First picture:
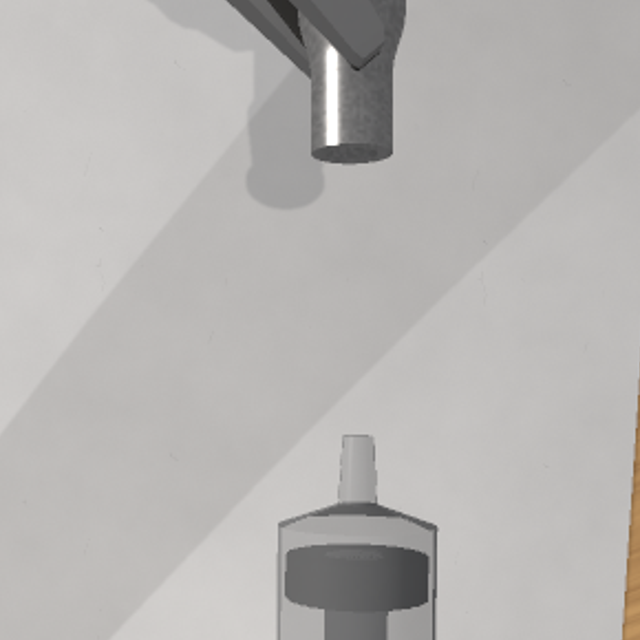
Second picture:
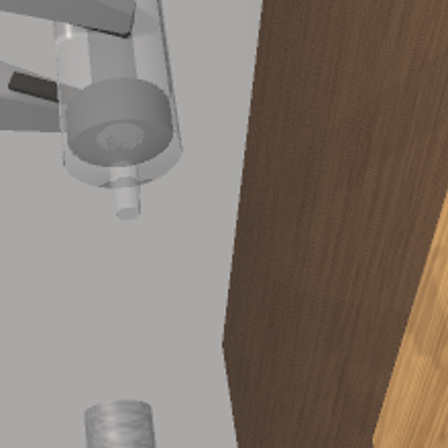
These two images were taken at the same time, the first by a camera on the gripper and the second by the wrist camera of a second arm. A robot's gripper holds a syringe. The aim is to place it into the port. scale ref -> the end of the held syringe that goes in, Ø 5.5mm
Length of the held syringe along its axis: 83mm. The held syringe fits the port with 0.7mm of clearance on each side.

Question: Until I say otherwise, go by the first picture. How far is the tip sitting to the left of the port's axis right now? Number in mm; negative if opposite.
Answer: -0.9
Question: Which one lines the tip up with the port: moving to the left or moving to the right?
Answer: Left
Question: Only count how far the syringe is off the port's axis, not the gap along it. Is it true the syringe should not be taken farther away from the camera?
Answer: Yes
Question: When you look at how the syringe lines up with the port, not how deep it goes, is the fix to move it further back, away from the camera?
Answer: No
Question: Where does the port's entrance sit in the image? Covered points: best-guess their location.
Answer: (352, 154)
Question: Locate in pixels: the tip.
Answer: (358, 435)
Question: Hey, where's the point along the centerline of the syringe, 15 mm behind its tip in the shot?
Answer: (357, 541)
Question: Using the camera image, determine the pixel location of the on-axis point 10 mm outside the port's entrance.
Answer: (352, 229)
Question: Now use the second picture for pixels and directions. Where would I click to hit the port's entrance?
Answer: (117, 411)
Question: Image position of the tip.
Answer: (128, 213)
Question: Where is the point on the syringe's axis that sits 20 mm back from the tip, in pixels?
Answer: (119, 124)
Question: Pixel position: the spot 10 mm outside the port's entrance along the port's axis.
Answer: (112, 354)
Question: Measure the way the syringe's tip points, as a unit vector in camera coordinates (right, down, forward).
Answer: [0.07, 0.89, -0.44]
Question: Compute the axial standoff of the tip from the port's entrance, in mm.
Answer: 37.9 mm
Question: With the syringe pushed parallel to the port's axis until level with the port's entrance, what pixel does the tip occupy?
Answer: (151, 412)
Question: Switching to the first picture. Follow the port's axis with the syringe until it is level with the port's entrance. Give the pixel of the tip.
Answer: (358, 164)
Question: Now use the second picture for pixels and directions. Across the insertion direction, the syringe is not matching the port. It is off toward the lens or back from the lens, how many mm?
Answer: Back from the lens, 1.9 mm.
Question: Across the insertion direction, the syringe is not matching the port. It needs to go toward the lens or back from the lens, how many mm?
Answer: Toward the lens, 1.9 mm.
